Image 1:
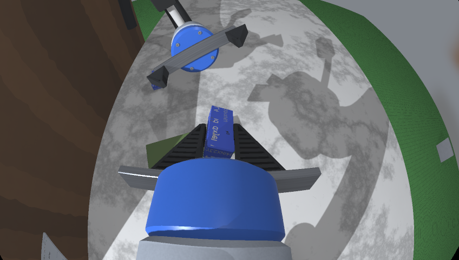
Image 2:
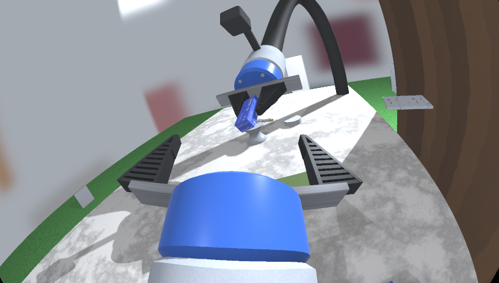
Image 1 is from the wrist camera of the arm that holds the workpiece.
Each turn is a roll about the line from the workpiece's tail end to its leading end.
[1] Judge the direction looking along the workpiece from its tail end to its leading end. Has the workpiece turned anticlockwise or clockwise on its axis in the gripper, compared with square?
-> Clockwise
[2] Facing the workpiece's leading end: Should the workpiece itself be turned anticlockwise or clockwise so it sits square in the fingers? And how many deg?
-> 18° clockwise
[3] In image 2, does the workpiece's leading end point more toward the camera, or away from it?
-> Toward
